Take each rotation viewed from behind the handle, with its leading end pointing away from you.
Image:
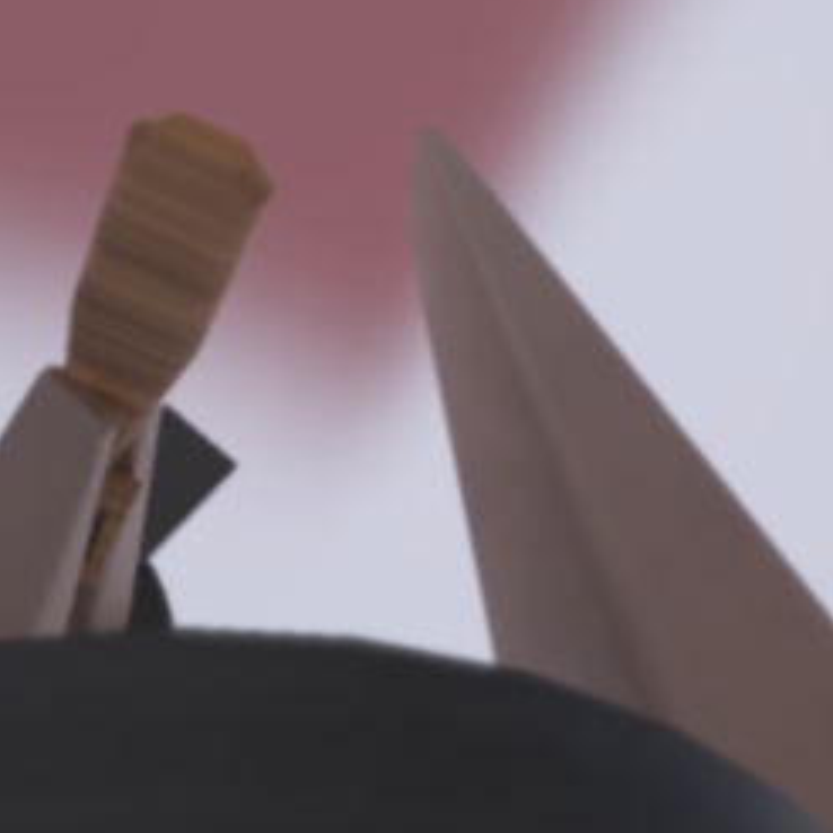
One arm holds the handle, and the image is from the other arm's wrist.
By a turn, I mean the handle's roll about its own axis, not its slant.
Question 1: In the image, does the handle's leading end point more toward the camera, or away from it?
Toward

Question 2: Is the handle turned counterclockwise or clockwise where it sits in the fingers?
Clockwise
